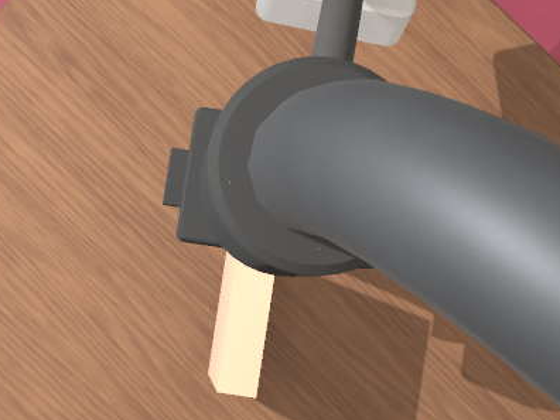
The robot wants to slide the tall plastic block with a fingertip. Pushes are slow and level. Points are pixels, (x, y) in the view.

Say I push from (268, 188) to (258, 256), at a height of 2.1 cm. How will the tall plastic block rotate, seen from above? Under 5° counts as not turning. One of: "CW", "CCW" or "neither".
neither
